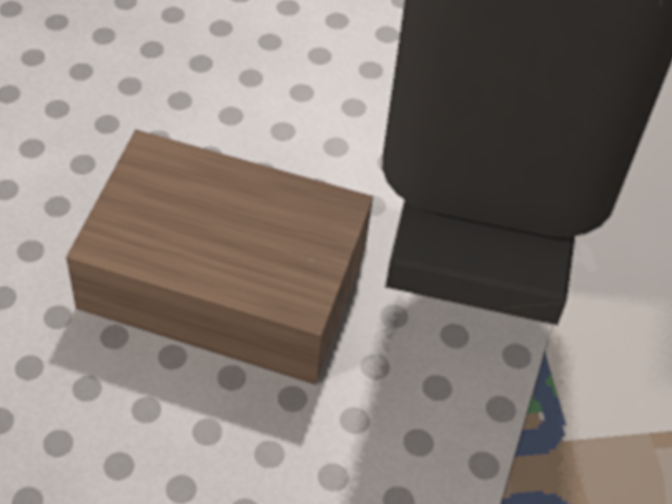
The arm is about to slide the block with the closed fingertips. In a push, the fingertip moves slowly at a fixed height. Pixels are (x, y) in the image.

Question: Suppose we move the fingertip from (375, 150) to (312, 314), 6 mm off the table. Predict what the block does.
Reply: It slides, and turns clockwise by about 55° (seen from above).
